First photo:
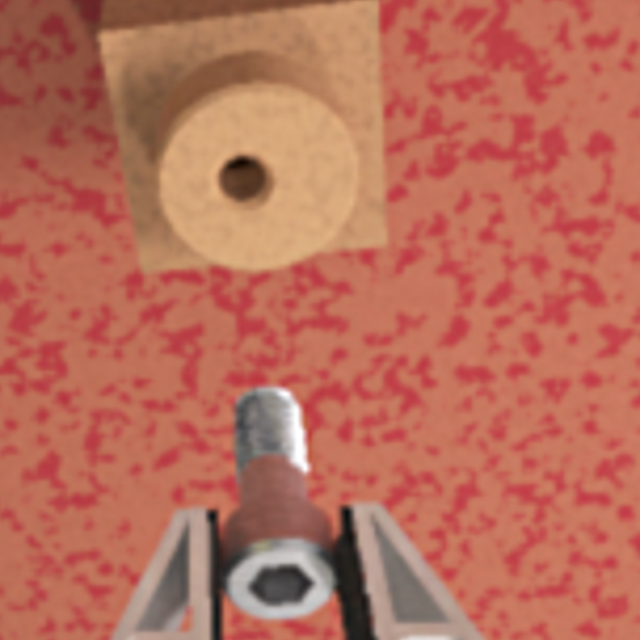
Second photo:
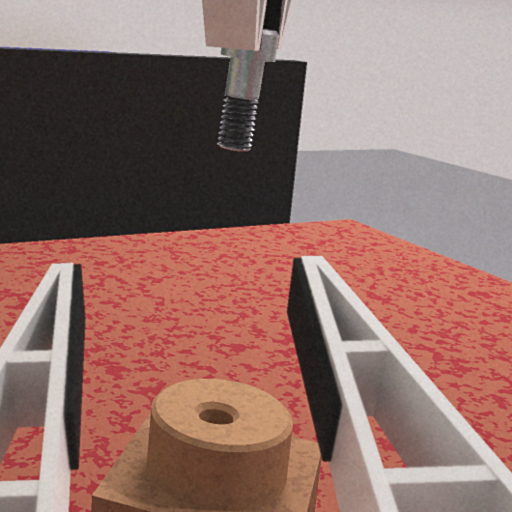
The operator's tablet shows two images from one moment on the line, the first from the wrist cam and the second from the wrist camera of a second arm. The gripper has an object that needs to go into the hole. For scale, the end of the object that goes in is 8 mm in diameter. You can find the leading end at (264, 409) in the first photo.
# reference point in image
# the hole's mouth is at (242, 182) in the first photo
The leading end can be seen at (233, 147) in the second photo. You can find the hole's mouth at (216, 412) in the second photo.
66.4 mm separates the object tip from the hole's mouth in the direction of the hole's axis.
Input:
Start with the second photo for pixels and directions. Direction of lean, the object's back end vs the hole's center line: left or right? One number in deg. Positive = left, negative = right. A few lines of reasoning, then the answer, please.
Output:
Leading end at (233, 147)
20 mm back along its center line: (247, 61)
If it were straight, that would be at (241, 60)
The difference has a component of 5.2 px right
At about 4.44 px/mm, that's 5.2 / 4.44 = 1.2 mm
Its back end leans asin(1.2 / 20) = 3° that way, so its leading end points left
So: -3
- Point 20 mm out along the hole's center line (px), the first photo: (247, 238)
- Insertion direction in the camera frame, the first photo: [-0.03, -0.58, 0.82]
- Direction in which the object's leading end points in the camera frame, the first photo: [-0.03, -0.63, 0.78]
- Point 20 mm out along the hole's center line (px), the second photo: (223, 336)
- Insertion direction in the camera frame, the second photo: [-0.07, 0.98, 0.19]
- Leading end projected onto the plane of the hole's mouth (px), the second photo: (209, 411)
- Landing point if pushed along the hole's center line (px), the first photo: (240, 172)
